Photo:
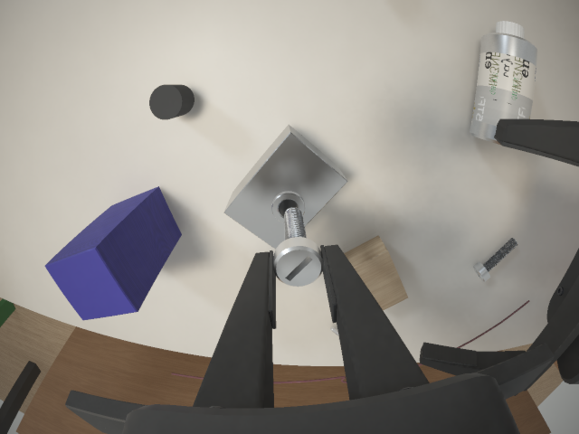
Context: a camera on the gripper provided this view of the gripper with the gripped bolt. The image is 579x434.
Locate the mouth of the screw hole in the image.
[288, 209]
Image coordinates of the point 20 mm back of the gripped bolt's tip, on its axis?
[295, 233]
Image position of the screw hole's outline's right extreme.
[298, 208]
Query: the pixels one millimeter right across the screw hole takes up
1.8
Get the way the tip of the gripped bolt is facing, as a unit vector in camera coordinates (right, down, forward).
[-0.03, -0.42, 0.91]
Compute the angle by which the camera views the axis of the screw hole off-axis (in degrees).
23
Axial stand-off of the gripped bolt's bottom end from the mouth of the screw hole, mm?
6.8 mm
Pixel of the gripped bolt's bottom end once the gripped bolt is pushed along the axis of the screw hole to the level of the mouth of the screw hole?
[292, 210]
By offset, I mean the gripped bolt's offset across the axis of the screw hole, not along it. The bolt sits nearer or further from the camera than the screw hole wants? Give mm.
Further, 1.0 mm.
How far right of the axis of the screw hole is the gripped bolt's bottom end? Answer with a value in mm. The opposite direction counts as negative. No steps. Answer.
2.3
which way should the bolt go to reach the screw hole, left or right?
left
